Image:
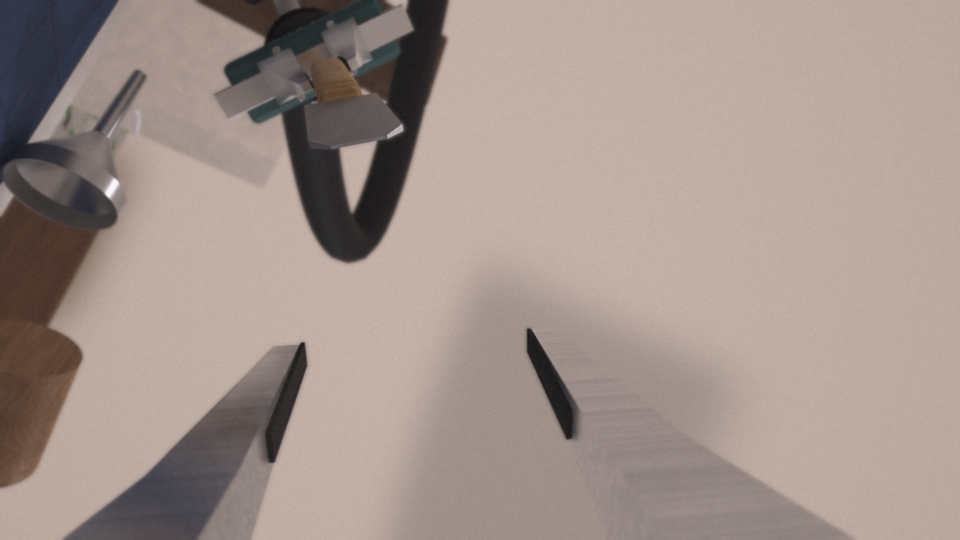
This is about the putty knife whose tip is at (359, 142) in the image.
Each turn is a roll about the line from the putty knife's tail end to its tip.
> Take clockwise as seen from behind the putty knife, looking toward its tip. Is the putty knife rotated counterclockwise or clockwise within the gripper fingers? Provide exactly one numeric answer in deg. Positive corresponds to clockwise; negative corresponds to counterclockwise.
-15

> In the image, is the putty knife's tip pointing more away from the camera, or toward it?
Toward

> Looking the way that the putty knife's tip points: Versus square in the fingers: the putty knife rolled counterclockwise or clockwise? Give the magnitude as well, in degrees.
Counterclockwise, 15°
